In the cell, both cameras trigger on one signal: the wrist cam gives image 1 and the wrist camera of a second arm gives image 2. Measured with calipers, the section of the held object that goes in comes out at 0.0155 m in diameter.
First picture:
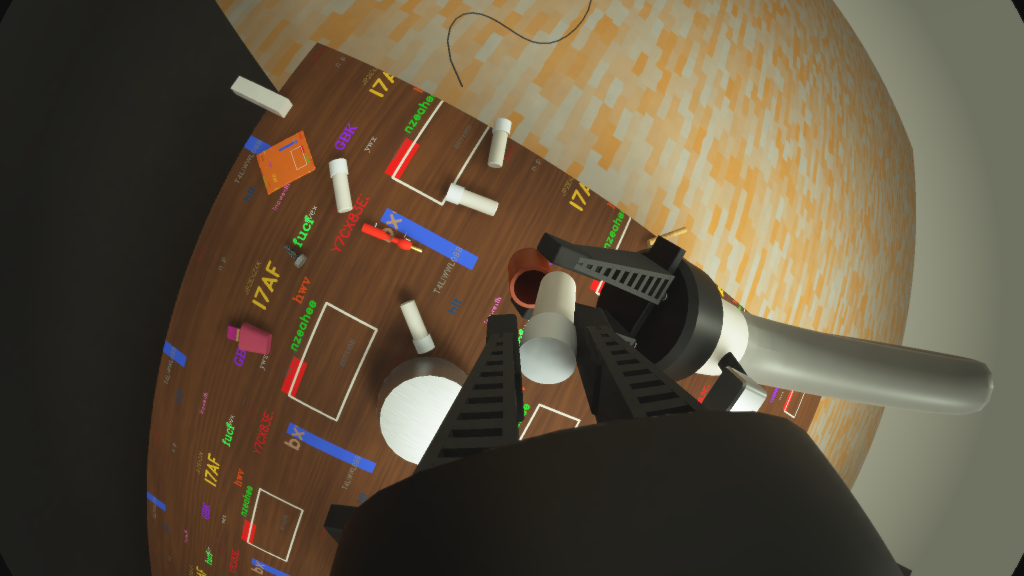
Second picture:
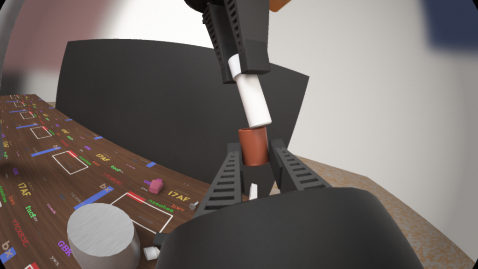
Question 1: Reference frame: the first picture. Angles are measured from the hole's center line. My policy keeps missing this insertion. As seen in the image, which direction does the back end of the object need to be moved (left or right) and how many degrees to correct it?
Right, 12 degrees
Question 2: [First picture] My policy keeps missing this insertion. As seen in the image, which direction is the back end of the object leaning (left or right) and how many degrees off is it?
Left, 12 degrees
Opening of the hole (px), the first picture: (532, 287)
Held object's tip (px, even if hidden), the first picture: (558, 286)
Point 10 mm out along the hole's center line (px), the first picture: (534, 297)
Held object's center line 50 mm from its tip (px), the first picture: (546, 358)
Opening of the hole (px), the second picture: (252, 128)
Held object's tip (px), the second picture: (261, 126)
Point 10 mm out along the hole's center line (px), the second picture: (250, 114)
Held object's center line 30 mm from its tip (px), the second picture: (248, 85)
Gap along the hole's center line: 1.6 mm
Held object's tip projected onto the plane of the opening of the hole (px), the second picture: (261, 128)
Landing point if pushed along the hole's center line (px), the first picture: (557, 285)
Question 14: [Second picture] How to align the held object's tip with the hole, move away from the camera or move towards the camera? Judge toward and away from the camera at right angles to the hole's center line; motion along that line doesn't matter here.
Away
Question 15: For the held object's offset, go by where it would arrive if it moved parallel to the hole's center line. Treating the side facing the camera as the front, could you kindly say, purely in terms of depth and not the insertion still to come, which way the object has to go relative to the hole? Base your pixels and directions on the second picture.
Toward the back
